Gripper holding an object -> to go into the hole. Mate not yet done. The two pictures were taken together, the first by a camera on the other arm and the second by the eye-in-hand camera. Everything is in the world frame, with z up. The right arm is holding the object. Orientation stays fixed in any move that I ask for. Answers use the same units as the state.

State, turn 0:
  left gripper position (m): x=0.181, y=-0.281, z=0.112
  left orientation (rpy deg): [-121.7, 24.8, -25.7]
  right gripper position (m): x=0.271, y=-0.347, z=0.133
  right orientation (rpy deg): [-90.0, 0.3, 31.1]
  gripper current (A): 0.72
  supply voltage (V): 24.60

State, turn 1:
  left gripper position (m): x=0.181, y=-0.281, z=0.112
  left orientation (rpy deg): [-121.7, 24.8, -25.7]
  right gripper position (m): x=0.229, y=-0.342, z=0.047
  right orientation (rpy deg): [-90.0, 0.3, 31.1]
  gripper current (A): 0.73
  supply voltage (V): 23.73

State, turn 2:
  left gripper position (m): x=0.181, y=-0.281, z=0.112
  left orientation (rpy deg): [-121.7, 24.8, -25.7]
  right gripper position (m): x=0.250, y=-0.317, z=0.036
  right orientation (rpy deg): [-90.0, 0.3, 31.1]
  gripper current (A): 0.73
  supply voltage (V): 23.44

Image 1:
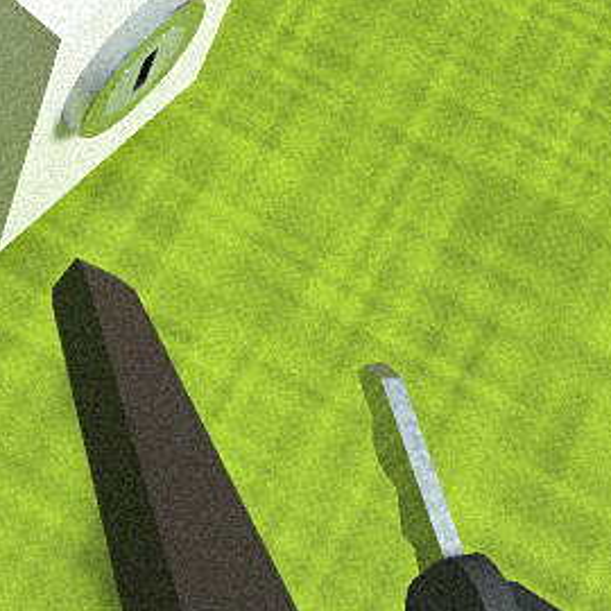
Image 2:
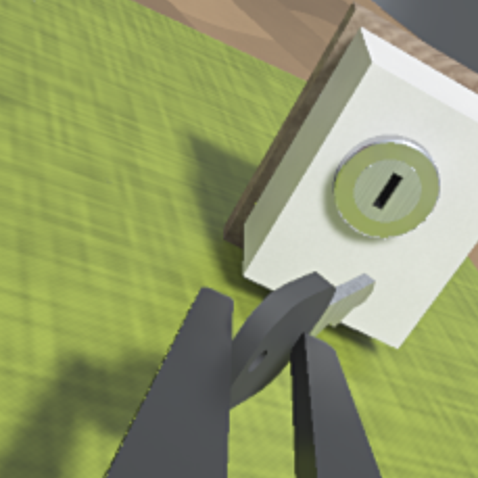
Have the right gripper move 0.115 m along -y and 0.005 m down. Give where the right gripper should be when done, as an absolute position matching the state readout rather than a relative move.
x=0.250, y=-0.432, z=0.031
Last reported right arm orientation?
[-90.0, 0.3, 31.1]
